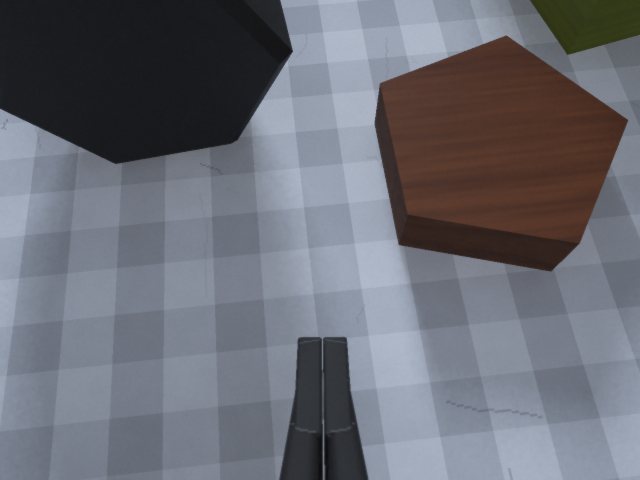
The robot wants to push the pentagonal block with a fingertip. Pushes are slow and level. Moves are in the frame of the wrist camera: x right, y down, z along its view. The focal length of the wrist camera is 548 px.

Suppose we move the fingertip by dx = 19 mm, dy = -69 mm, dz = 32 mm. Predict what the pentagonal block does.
It slides, and turns clockwise by about 15° (seen from above).

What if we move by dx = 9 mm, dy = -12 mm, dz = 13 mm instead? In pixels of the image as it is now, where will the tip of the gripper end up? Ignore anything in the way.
(360, 293)

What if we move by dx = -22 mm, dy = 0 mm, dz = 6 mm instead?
(219, 353)
